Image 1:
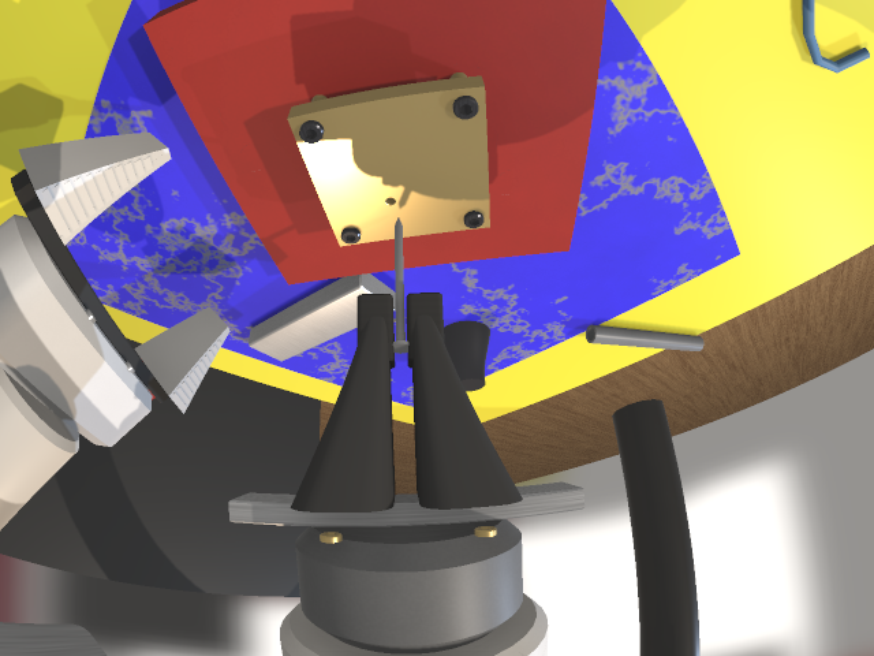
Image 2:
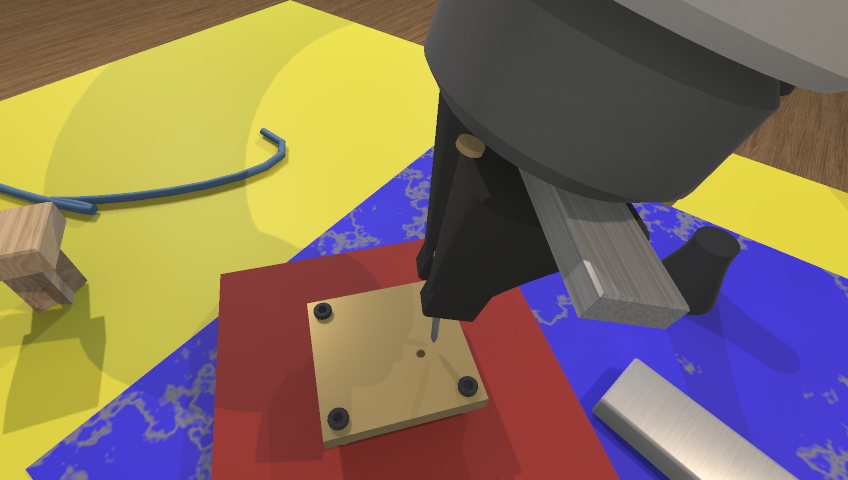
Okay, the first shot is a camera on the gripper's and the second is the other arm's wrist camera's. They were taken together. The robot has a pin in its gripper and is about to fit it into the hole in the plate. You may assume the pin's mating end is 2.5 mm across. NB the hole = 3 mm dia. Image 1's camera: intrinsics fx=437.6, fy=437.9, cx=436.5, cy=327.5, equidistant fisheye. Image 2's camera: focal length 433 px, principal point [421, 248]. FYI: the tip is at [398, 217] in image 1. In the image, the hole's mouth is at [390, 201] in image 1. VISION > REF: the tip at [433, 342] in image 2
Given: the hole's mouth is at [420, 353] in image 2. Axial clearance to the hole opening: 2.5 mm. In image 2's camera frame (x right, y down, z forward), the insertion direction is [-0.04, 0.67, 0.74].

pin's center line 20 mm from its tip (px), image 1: [399, 265]
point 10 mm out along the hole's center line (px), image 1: [390, 223]
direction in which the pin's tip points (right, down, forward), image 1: [-0.06, -0.86, 0.51]
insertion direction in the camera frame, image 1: [-0.06, -0.86, 0.51]
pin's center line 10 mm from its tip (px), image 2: [435, 327]
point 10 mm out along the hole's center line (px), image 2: [421, 339]
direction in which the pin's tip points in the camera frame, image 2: [-0.04, 0.67, 0.74]
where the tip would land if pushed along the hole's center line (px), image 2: [433, 346]
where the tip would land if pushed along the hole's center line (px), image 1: [398, 212]
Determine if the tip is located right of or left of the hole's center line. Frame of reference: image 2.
right
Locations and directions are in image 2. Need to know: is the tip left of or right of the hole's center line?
right
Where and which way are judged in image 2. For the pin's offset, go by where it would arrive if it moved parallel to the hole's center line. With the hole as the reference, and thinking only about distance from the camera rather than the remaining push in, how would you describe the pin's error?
Further from the camera than the target
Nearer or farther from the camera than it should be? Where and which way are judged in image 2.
farther
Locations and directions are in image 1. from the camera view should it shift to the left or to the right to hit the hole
to the left
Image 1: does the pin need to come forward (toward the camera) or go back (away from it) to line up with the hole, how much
forward, 4.7 mm
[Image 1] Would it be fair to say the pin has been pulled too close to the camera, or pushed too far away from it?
pushed
